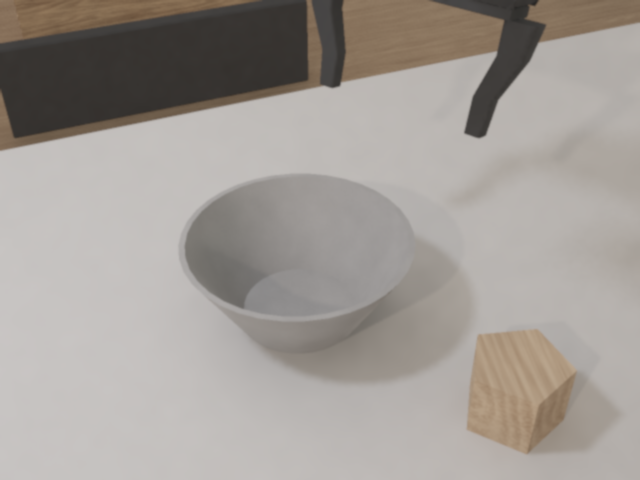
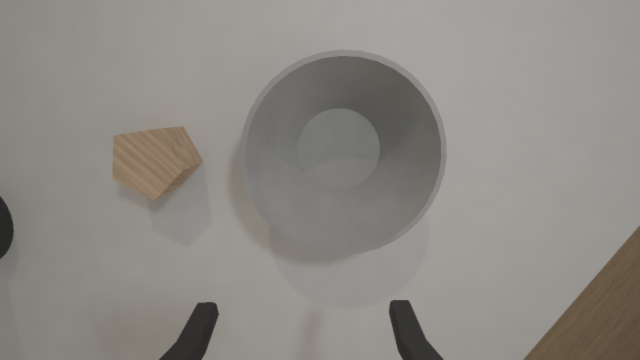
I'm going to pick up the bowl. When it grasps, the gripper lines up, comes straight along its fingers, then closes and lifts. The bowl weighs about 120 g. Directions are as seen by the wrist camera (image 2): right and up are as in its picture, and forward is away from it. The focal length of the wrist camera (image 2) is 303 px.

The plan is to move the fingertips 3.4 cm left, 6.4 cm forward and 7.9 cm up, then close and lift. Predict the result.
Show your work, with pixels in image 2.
Open fingertips: (200, 157) and (320, 155)
Their height above the table: 3.7 cm
Way in: clear.
The fingers overlap it by 2.0 cm from their tips.
Width at the pads: 1.3 cm
Once gripped, the pads press on it about 15° from head-on.
Weight: about 120 g
Center of mass: (340, 153)
That's more twist than the pads can resist.
Answer: It swings in the fingers, since they grip too far from its center of mass.

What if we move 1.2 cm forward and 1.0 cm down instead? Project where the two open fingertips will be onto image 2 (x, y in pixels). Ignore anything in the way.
(225, 318) and (384, 317)

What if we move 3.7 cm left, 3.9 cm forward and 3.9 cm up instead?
(179, 219) and (315, 217)

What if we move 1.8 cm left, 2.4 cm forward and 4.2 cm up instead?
(200, 218) and (348, 216)
